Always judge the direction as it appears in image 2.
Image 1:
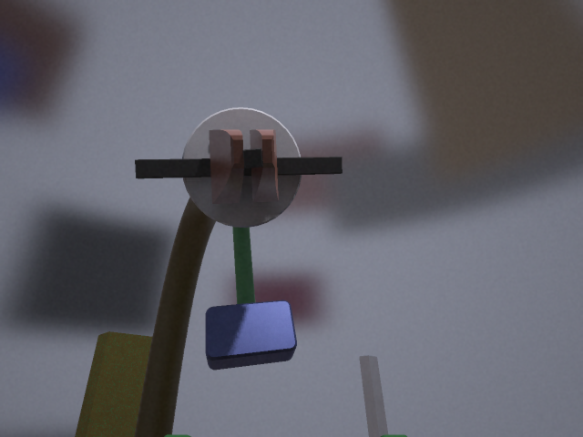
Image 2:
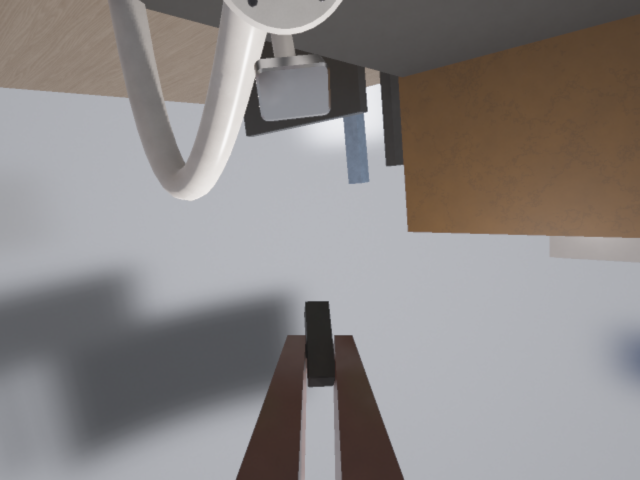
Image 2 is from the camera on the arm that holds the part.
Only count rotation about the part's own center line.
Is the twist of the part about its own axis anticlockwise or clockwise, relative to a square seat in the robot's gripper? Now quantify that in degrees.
5° clockwise
